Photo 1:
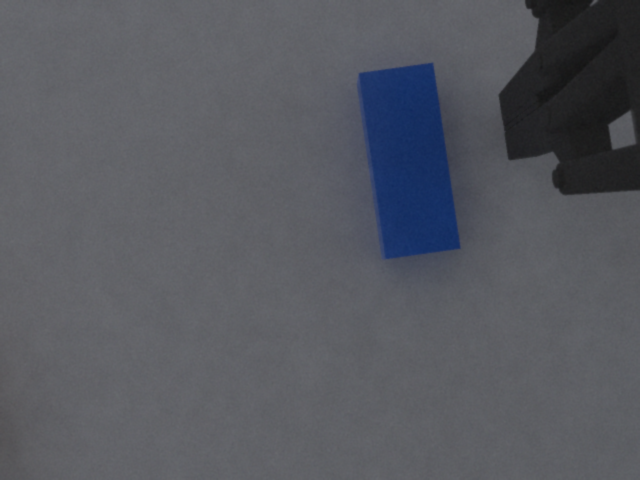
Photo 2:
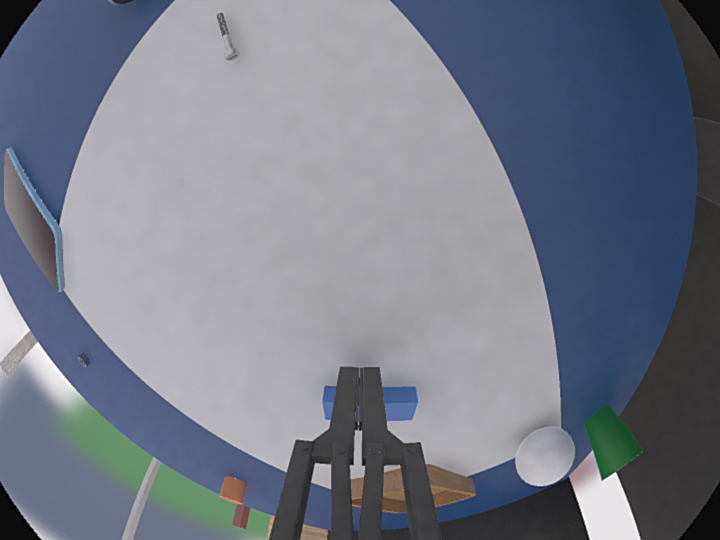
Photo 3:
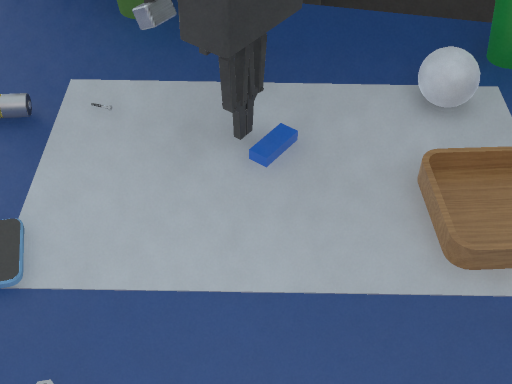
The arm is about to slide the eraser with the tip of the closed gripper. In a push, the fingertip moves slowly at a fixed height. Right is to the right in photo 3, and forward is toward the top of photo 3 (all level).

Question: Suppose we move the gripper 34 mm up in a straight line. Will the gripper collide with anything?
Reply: No
